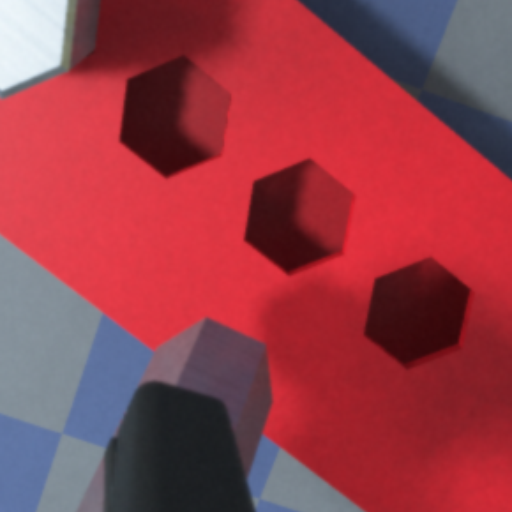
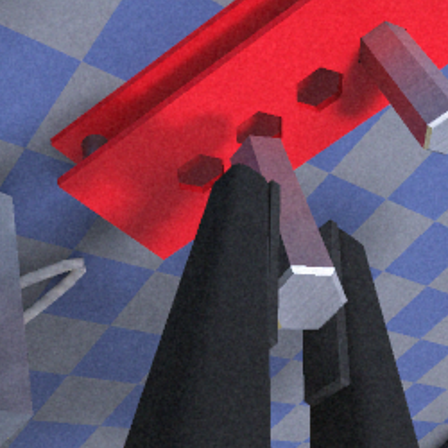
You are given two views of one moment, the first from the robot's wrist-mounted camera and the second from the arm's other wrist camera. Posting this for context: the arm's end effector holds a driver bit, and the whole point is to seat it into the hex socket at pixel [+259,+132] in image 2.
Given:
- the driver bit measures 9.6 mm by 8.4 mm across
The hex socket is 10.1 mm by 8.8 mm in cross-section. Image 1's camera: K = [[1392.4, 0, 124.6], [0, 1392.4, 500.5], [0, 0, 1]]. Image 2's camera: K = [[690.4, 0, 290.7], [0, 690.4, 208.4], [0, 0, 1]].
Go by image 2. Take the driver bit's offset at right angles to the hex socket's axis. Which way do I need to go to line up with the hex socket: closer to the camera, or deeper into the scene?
Deeper into the scene.
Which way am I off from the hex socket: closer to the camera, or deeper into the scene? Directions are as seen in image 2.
Closer to the camera.
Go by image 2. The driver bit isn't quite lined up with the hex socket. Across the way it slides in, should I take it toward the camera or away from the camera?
away
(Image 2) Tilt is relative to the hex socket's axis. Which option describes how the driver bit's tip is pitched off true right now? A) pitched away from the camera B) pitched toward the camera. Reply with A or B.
A
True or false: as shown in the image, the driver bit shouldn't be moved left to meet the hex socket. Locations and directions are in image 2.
True
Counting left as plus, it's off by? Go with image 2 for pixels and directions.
1.9 mm
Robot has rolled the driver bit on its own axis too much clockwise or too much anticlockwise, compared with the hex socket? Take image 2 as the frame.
anticlockwise
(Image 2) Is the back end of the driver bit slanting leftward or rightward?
It slants leftward.
